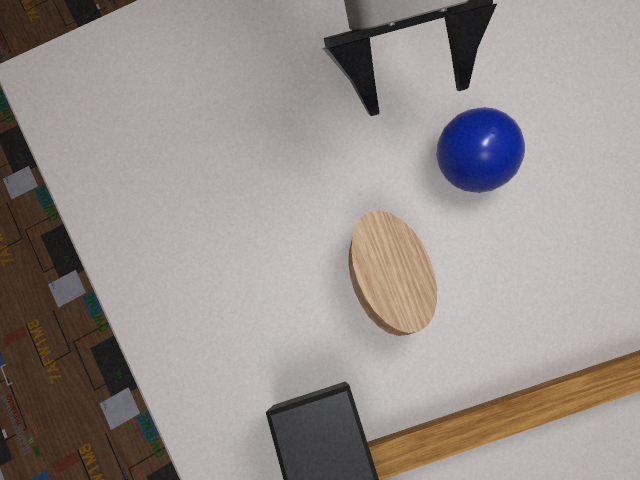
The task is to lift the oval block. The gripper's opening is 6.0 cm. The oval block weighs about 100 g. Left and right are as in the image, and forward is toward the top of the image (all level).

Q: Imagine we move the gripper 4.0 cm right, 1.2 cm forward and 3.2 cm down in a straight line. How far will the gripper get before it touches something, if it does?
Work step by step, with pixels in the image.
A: Path of the gripper's tip: (418, 102) to (460, 109)
Height above the table: 7.6 cm to 4.4 cm
Nothing is in the way.
Answer: All the way
